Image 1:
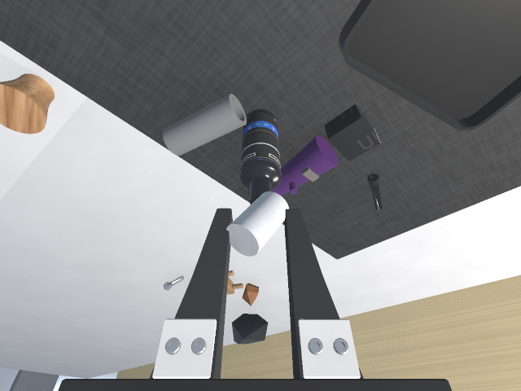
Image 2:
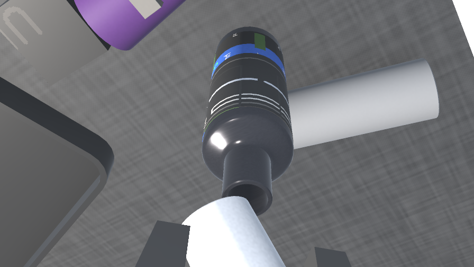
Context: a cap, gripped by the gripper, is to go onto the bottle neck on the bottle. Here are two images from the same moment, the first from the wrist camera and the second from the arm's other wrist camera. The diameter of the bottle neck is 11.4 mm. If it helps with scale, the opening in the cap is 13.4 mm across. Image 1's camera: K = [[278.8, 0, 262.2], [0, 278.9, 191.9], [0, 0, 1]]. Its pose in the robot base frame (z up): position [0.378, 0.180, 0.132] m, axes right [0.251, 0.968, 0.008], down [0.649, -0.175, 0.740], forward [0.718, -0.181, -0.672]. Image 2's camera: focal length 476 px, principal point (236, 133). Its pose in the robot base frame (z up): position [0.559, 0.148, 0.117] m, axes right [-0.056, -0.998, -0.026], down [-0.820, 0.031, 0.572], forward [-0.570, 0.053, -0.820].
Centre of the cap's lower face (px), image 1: (274, 206)
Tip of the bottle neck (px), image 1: (260, 202)
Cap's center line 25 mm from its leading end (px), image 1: (246, 235)
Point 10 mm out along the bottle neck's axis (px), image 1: (260, 217)
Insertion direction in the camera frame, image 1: [-0.01, -0.74, 0.67]
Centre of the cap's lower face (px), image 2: (213, 219)
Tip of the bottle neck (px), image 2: (246, 199)
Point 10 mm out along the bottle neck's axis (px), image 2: (246, 233)
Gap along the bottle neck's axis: 4.8 mm
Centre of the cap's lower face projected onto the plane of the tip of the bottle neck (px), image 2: (214, 204)
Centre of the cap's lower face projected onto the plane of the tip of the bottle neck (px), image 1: (273, 198)
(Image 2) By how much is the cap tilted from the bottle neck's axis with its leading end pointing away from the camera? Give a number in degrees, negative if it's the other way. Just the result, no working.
-19
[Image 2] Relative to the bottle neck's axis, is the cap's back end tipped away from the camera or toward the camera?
Away
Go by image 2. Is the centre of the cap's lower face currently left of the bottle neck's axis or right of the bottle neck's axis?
Left
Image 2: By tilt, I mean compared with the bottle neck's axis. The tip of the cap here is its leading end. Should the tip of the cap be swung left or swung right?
It should be swung right.
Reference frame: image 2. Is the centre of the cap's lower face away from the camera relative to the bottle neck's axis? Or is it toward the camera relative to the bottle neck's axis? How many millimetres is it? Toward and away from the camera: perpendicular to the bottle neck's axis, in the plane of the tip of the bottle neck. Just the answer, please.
Away, 1.9 mm
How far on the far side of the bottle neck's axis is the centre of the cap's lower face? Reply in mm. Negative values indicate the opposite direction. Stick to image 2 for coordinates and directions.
1.9
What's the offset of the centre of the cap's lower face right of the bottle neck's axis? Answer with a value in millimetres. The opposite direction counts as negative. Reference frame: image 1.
6.9
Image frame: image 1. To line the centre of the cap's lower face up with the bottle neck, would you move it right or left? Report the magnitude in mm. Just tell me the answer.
Left, 6.9 mm
